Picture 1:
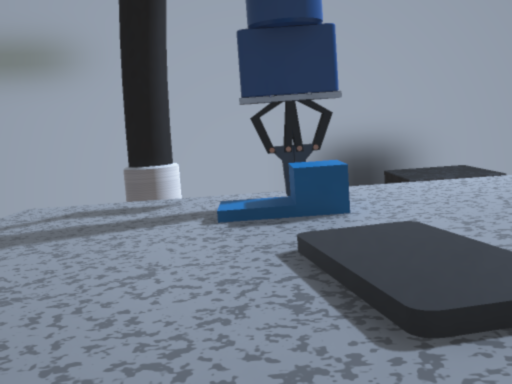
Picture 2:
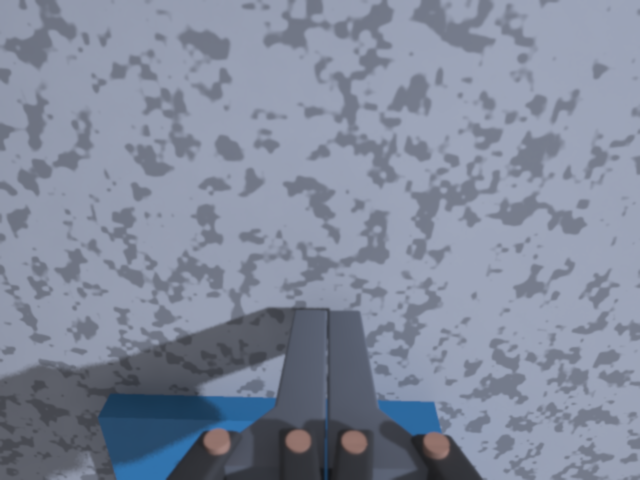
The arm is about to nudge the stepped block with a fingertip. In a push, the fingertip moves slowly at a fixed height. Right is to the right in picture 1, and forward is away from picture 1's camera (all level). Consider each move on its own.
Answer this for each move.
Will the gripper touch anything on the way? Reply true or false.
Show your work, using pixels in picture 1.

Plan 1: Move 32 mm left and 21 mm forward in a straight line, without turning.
Path of the gripper's tip: (296, 194) to (262, 194)
Height above the table: 6 mm to 6 mm
Nothing is in the way.
Answer: false

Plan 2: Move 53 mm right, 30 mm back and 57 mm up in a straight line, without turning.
Path of the gripper's tip: (296, 194) to (354, 129)
Height above the table: 6 mm to 63 mm
Nothing is in the way.
Answer: false

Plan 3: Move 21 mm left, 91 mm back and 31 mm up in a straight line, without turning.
Path of the gripper's tip: (296, 194) to (274, 171)
Height above the table: 6 mm to 37 mm
After 31 mm, a finger hits the stepped block at (290, 163).
Answer: true

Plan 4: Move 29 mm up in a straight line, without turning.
Path of the gripper's tip: (296, 194) to (294, 163)
Height above the table: 6 mm to 36 mm
Nothing is in the way.
Answer: false
